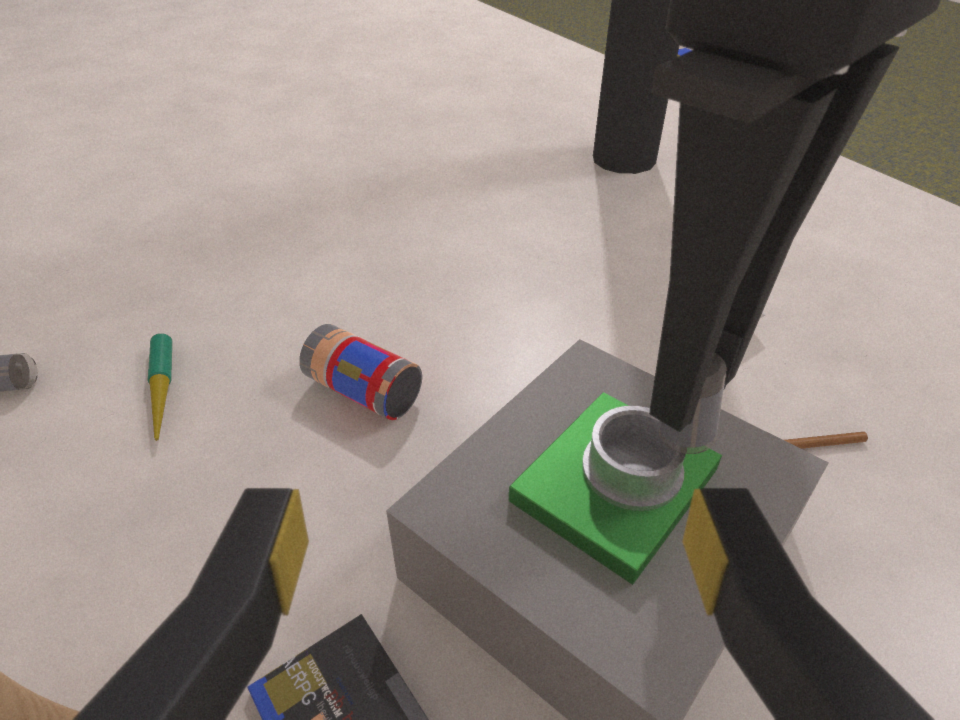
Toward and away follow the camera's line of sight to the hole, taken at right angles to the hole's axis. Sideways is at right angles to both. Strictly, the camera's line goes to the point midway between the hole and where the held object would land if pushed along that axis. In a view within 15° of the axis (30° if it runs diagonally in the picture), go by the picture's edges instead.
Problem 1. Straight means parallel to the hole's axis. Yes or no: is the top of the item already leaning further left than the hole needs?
yes
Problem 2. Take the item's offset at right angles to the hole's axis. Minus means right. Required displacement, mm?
16 mm
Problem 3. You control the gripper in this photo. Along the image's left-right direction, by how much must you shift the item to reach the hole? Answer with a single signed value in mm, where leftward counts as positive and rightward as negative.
+16 mm
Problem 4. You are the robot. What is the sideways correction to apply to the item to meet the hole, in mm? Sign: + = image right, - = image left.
-16 mm
